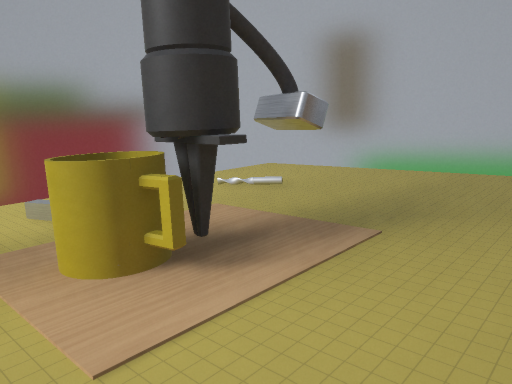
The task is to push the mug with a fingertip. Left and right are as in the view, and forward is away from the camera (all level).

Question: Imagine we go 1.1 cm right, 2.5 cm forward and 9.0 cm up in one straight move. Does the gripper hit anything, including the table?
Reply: No.
